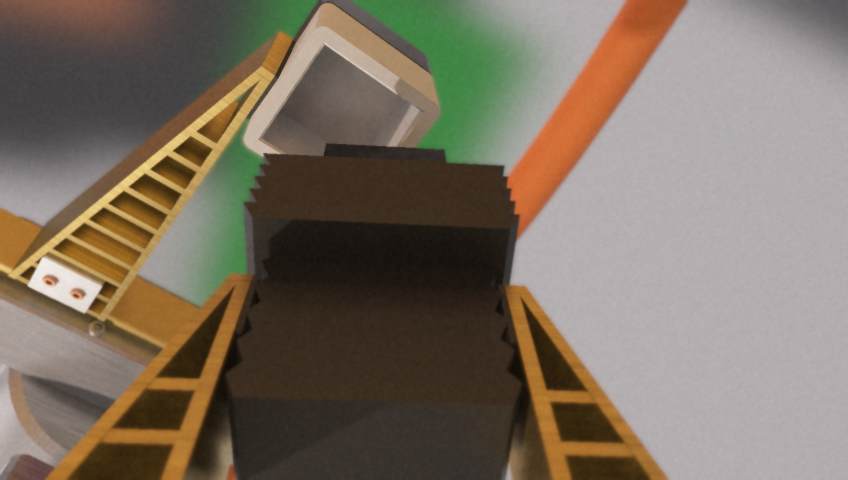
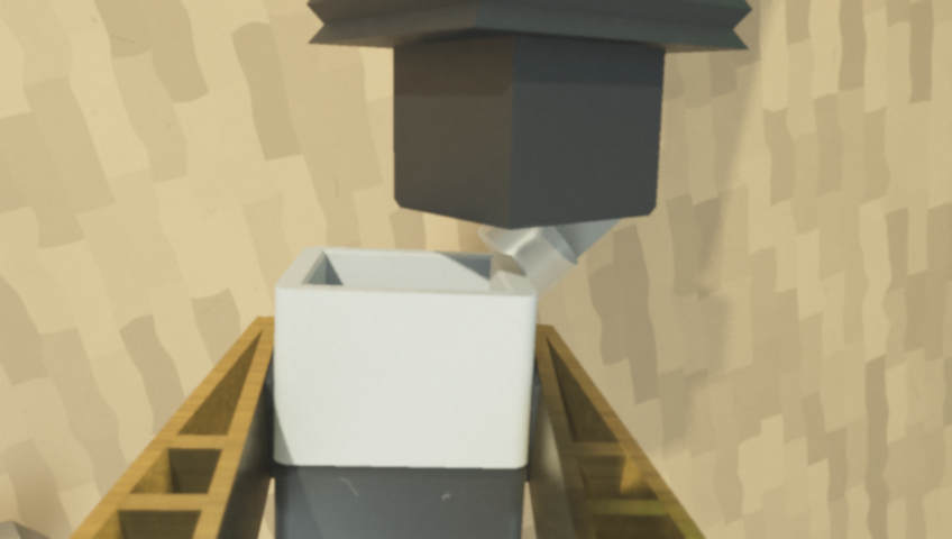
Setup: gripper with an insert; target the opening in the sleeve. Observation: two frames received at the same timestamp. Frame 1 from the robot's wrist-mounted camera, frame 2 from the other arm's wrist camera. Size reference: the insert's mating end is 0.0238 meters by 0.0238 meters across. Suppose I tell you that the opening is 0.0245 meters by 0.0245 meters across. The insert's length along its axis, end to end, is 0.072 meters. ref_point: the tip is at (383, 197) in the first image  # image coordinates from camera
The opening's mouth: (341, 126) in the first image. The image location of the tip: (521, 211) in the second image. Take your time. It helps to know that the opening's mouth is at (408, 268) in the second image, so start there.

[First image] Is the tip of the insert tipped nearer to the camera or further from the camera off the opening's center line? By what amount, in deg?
0°
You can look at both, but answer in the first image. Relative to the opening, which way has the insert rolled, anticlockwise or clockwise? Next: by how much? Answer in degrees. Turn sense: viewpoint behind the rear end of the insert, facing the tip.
33° anticlockwise
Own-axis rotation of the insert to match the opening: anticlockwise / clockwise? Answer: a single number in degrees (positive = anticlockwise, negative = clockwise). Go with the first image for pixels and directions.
-33
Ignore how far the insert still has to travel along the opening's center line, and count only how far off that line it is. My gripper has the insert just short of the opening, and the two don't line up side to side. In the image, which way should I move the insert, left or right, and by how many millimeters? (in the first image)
Left, 9 mm
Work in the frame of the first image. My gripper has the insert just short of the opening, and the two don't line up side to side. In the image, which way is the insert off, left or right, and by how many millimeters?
Right, 9 mm
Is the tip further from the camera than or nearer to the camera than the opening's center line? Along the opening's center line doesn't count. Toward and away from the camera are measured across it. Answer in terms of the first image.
further
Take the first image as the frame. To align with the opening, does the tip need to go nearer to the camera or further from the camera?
nearer
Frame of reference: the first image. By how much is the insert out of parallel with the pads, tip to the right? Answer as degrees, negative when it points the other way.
0
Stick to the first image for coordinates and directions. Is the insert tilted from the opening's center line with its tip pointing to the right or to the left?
right
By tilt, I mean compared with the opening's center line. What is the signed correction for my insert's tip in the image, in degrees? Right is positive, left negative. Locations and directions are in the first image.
-2°
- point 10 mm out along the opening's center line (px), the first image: (340, 144)
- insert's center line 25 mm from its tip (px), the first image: (380, 257)
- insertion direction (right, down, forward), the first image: [-0.06, -0.50, 0.87]
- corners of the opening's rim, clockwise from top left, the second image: (326, 250), (491, 256), (509, 290), (304, 283)
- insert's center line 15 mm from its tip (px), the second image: (525, 91)
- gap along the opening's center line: 0.9 cm
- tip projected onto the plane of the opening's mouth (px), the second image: (517, 279)
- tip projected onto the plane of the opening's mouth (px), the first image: (382, 179)
